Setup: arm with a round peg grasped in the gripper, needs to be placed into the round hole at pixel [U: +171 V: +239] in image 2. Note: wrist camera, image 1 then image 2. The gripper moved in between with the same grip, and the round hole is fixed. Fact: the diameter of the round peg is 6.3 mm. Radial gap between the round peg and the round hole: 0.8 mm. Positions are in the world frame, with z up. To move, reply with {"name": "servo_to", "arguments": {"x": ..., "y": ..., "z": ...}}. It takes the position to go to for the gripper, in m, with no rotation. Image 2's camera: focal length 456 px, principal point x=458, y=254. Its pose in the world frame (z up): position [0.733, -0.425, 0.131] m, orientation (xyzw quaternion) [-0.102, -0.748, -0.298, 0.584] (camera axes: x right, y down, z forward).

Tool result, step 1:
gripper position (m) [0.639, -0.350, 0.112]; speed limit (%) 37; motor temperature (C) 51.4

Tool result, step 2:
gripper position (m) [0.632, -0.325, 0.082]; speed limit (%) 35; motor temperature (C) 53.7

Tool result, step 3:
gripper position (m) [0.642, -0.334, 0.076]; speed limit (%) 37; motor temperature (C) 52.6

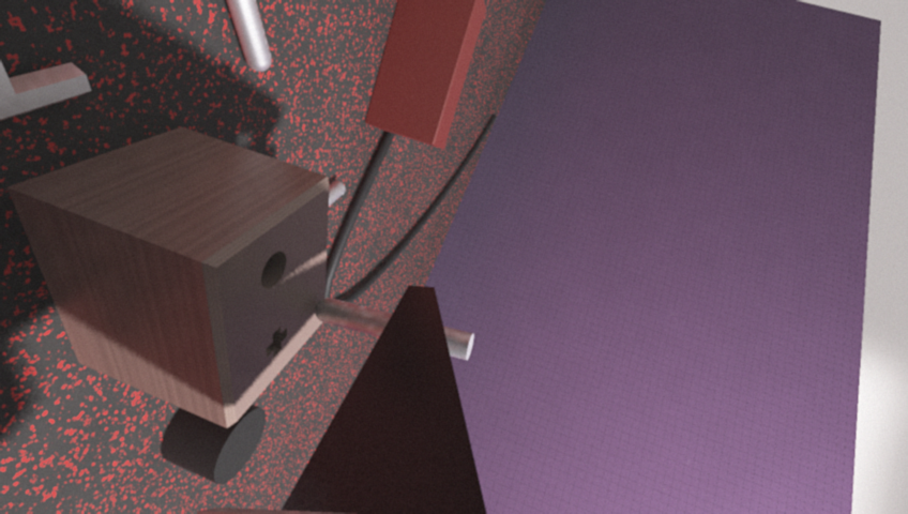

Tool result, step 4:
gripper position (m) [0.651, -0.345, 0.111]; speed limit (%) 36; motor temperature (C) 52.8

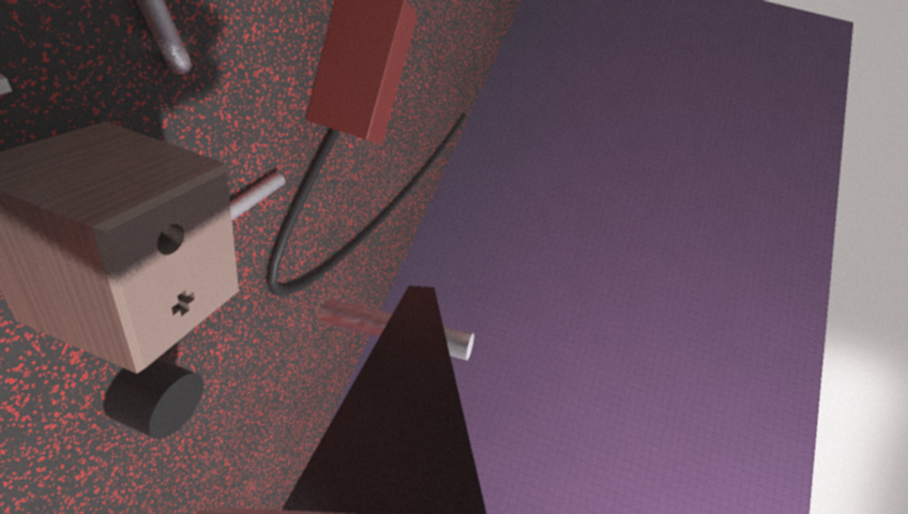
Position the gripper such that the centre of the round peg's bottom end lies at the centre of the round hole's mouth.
{"name": "servo_to", "arguments": {"x": 0.658, "y": -0.356, "z": 0.076}}
